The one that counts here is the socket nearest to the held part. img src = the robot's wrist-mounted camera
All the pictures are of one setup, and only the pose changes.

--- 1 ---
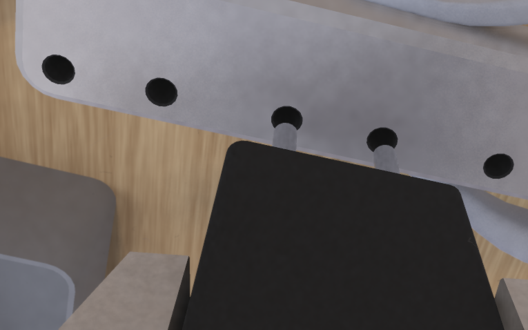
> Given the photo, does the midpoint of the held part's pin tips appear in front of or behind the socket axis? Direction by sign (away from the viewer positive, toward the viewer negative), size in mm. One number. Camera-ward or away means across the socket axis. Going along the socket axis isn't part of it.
0

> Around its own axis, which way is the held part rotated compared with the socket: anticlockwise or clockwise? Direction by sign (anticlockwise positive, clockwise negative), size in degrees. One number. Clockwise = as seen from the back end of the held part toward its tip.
0

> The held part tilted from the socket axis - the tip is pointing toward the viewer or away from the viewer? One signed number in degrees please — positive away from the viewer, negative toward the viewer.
0

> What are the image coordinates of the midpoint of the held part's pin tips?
(335, 142)

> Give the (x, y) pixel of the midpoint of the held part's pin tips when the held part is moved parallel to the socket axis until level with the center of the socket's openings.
(334, 129)

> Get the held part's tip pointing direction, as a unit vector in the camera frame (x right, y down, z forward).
[0.02, -0.49, 0.87]

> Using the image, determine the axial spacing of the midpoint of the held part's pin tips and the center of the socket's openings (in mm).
5

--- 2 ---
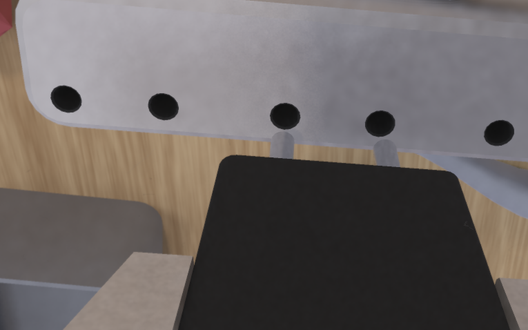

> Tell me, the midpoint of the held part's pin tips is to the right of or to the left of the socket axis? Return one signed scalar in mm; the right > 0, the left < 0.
0

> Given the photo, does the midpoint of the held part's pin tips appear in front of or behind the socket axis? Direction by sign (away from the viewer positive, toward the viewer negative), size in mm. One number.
0

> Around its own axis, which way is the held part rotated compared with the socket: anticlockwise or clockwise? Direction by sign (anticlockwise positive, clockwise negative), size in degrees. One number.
0

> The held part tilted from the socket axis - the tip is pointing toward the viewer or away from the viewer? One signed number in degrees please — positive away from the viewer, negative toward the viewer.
0

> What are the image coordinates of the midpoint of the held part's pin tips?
(333, 144)

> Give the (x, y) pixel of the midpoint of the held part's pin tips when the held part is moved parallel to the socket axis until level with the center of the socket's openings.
(332, 120)

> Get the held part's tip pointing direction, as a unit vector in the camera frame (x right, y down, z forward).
[0.01, -0.49, 0.87]

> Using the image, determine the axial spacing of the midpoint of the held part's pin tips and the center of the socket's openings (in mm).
9

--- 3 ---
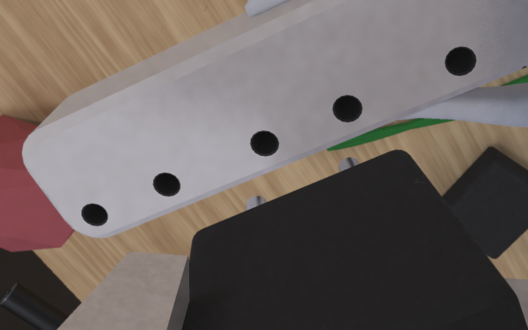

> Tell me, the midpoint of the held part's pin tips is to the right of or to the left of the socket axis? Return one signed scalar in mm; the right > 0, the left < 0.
1

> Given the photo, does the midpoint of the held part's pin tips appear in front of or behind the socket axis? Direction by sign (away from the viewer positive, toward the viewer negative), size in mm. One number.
6

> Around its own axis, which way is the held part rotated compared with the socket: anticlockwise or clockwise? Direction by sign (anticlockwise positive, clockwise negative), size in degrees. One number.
-4

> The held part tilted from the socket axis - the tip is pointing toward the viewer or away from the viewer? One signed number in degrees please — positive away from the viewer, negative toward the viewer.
9

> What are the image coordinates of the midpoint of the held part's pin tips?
(302, 186)

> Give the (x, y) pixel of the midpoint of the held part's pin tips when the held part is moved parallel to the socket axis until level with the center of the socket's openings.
(306, 152)

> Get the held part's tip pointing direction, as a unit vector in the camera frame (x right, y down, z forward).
[-0.11, -0.29, 0.95]

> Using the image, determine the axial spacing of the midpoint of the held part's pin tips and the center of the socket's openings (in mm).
14

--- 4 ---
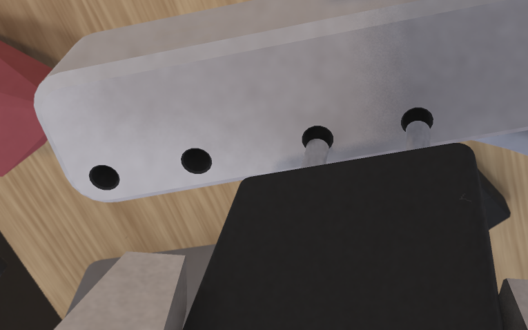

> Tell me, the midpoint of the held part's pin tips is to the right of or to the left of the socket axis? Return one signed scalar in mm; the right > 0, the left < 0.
0

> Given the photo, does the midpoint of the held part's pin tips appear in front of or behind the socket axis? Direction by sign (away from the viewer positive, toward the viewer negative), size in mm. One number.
0

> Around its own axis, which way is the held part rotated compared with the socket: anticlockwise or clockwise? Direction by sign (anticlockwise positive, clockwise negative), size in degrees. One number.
4

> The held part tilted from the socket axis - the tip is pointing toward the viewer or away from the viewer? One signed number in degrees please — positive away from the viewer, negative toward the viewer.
-1

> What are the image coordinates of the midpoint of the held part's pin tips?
(366, 138)

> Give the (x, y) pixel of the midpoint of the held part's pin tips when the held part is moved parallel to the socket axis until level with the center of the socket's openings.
(365, 130)

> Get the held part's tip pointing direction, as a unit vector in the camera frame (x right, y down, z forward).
[0.14, -0.51, 0.85]

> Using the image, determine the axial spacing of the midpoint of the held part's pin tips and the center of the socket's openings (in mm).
3

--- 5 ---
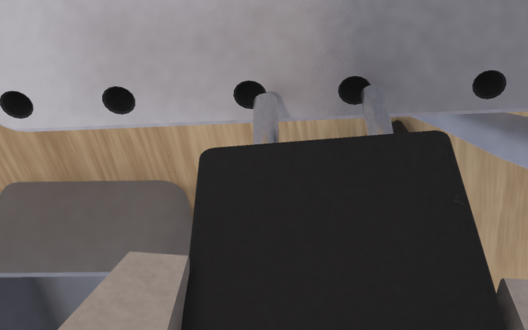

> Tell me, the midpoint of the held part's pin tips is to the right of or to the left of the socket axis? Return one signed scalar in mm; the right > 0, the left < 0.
3

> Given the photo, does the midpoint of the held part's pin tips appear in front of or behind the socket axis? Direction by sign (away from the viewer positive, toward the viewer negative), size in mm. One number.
-1

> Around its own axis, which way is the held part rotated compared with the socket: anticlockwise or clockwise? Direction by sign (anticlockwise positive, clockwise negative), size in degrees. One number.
1

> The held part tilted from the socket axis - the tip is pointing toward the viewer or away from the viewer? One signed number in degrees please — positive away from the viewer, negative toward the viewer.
-10

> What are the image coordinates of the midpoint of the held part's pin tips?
(319, 96)

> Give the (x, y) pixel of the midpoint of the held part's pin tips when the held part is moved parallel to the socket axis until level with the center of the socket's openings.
(318, 90)

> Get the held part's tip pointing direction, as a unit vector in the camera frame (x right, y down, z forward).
[-0.05, -0.69, 0.73]

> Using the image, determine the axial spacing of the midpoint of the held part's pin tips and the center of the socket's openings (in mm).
2
